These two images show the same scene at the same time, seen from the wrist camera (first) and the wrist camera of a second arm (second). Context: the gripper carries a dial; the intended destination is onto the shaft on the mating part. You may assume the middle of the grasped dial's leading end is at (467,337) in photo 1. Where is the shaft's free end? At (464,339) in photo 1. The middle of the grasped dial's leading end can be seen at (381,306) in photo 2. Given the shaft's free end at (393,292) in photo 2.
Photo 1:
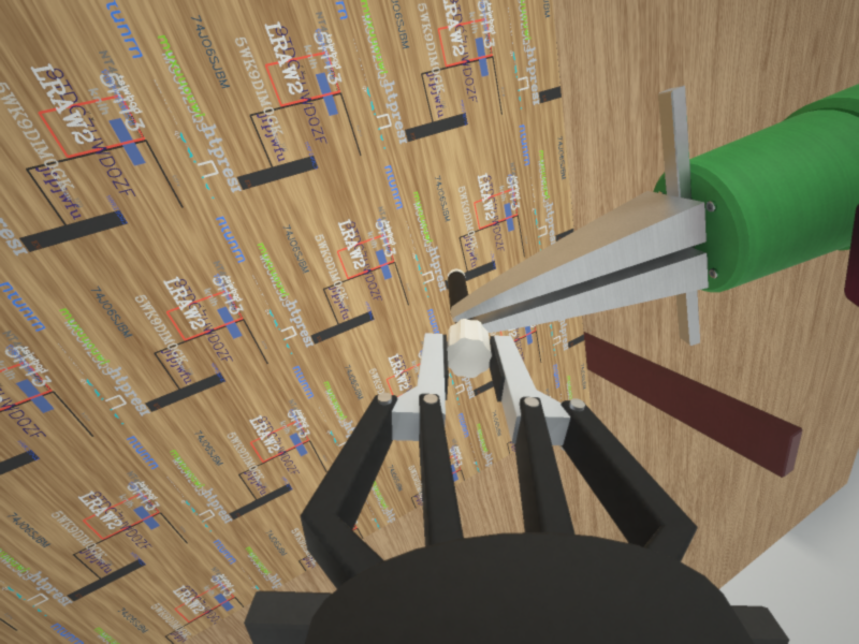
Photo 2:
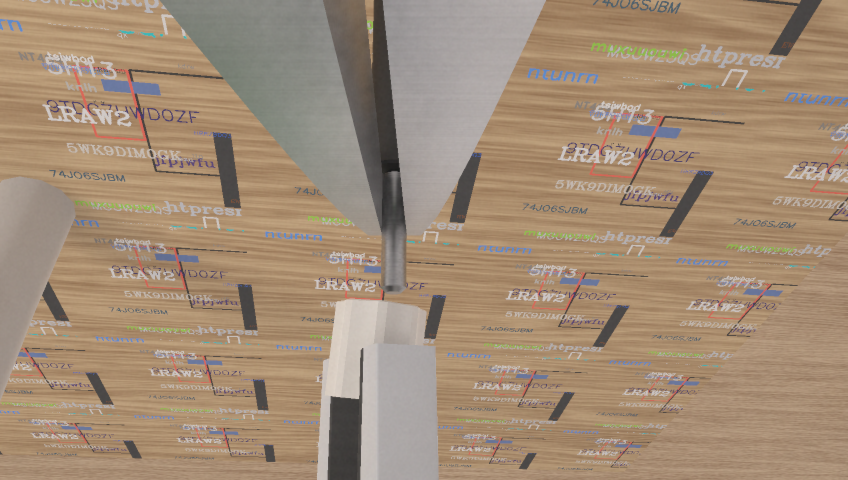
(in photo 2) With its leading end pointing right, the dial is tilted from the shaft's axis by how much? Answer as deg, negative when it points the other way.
5
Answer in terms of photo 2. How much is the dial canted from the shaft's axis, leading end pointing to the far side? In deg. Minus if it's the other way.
-3
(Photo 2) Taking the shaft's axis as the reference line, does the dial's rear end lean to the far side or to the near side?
far side
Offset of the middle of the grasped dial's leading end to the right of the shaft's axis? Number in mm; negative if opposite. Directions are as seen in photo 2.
-2.6
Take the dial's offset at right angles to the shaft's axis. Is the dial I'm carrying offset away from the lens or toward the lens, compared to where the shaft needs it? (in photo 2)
It's offset toward the lens.
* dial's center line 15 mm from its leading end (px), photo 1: (467,352)
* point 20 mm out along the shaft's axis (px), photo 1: (468,362)
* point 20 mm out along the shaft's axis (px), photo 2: (392,382)
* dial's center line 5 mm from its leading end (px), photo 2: (379,328)
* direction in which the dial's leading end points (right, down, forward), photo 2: [0.09, -0.97, 0.23]
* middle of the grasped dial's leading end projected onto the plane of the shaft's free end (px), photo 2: (382,291)
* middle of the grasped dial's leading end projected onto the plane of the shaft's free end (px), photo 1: (467,333)
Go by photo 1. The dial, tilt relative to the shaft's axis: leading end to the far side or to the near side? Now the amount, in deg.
5° to the far side
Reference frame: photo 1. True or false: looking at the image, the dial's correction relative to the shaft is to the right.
False
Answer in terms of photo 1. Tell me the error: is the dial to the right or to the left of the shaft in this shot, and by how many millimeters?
To the right, 1.4 millimeters
